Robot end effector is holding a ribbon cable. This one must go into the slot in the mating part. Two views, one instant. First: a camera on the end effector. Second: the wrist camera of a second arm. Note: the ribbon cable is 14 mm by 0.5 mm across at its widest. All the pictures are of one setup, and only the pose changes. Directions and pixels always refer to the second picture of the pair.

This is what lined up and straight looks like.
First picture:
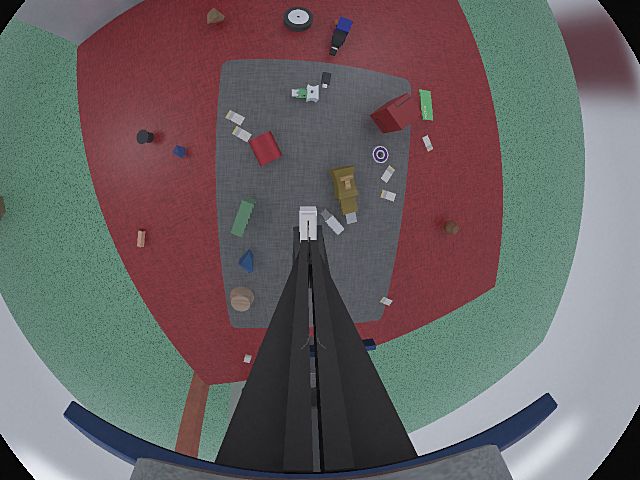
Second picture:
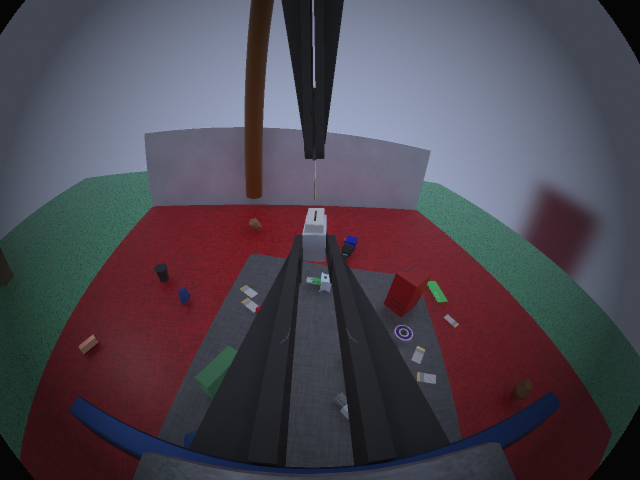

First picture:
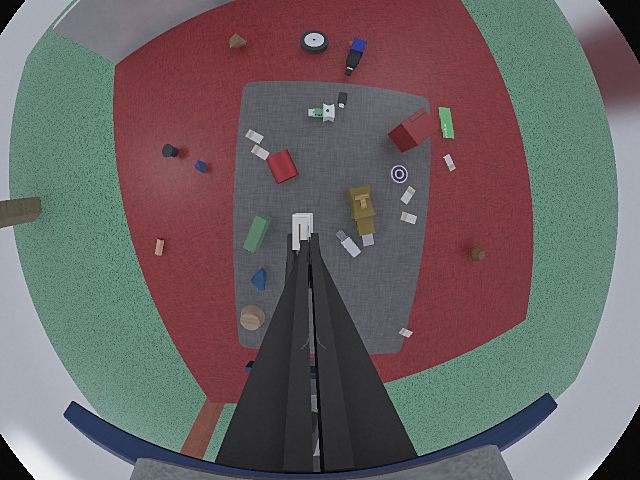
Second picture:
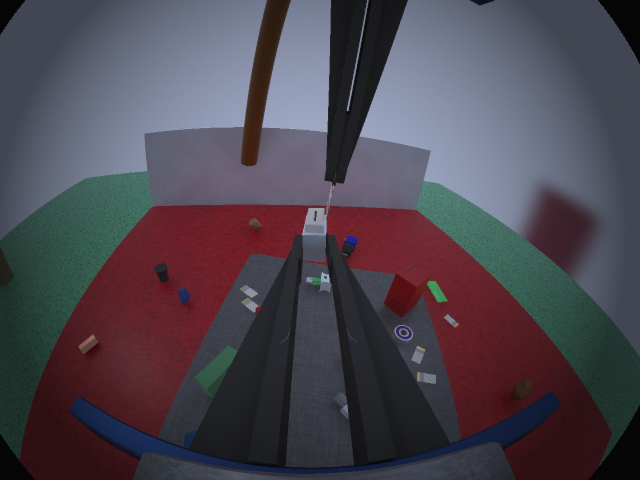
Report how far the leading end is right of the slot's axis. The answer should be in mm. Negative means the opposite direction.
6.7
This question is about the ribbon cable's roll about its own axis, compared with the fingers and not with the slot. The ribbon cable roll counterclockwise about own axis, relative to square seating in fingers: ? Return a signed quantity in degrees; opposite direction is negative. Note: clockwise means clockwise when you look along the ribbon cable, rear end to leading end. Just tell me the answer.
0
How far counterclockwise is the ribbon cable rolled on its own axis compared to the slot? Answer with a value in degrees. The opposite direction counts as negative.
0

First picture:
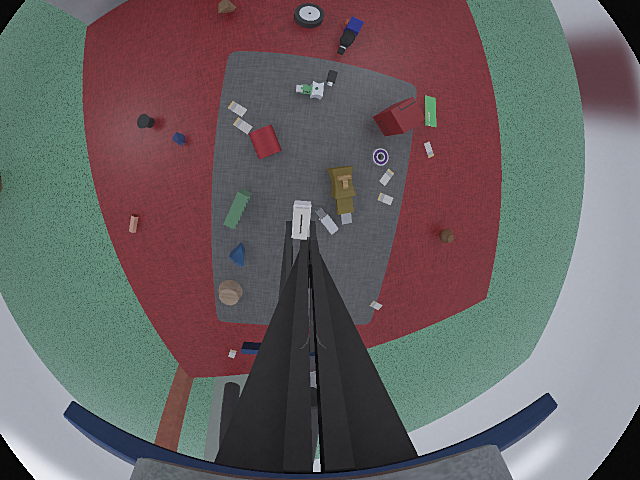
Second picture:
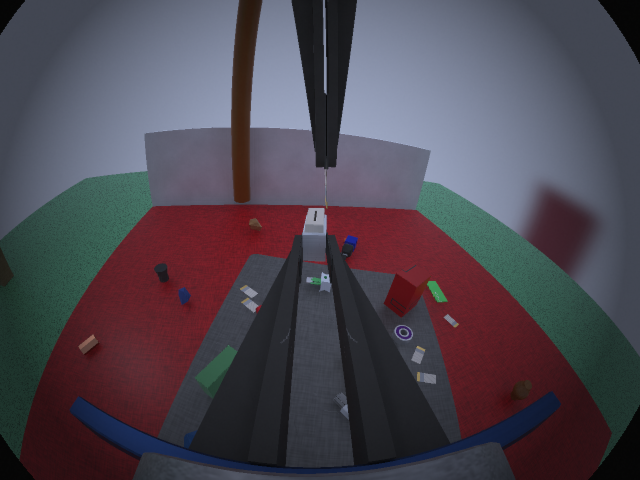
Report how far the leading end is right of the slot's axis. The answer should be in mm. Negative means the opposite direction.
6.0
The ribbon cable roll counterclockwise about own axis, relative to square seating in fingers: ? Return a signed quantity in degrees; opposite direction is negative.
0
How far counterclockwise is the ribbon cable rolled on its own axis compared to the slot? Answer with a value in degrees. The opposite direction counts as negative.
4

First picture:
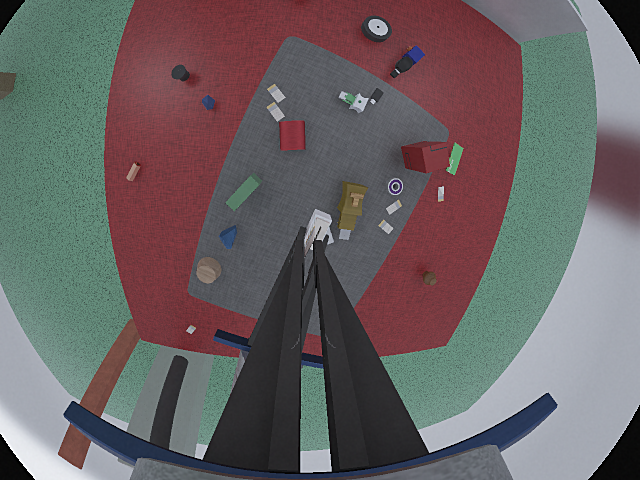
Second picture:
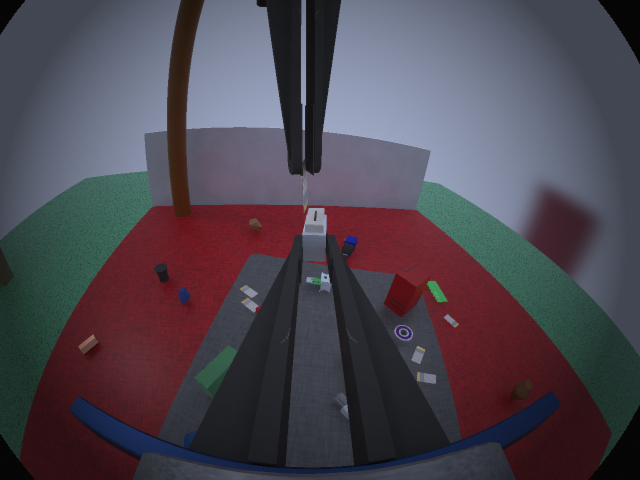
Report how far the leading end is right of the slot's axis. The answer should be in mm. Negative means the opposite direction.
-5.5
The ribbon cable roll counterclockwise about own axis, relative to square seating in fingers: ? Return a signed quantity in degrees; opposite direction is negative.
-26
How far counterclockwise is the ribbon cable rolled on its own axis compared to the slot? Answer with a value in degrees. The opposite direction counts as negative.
-3

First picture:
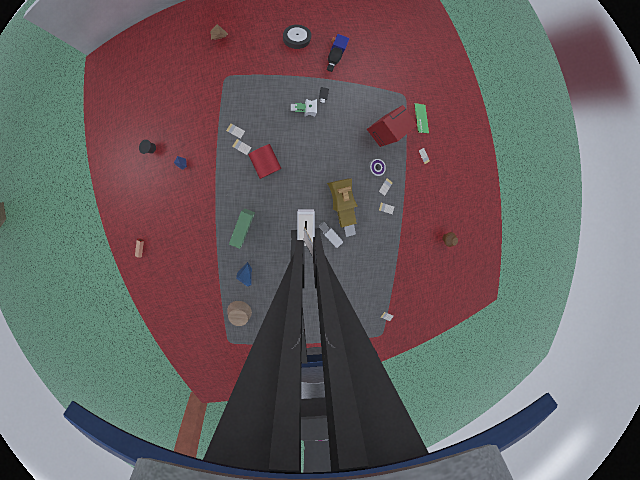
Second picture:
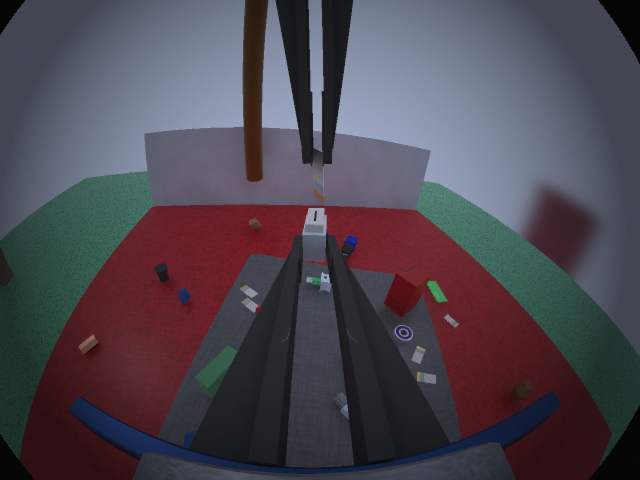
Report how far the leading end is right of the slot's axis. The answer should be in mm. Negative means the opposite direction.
1.8
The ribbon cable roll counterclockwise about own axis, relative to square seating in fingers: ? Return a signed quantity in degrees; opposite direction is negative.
27
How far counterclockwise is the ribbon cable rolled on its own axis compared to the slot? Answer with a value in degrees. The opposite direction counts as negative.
27
